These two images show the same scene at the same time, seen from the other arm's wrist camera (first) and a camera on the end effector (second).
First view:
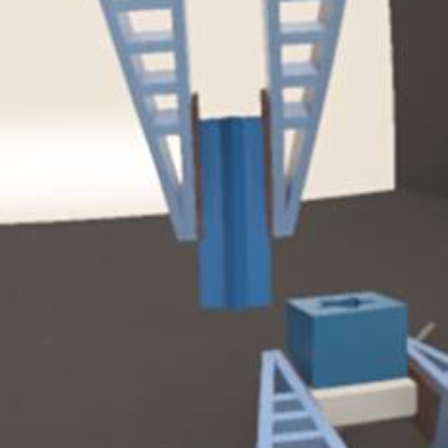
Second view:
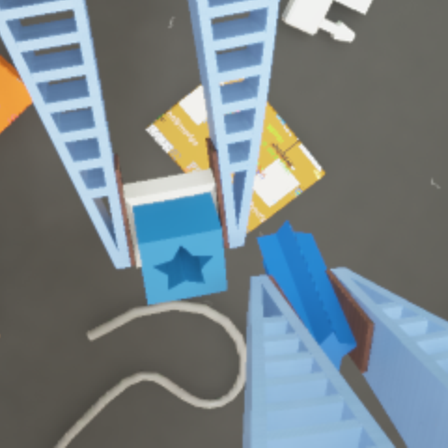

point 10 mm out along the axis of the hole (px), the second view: (189, 296)
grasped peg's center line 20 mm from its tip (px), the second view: (304, 299)
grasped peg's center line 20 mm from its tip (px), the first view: (233, 204)
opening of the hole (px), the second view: (184, 268)
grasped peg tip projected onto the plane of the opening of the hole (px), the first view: (236, 316)
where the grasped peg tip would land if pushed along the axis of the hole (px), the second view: (280, 236)
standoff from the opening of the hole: 2 mm
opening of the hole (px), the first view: (344, 303)
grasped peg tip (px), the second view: (282, 243)
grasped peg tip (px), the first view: (235, 304)
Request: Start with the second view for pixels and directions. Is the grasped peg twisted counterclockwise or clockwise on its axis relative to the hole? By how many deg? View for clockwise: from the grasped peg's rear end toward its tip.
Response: 11° clockwise
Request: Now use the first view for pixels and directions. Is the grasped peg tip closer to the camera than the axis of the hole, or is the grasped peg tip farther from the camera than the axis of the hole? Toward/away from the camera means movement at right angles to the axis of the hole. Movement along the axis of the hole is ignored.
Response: closer
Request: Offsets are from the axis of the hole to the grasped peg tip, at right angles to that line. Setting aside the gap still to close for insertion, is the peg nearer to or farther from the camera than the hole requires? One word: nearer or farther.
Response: nearer
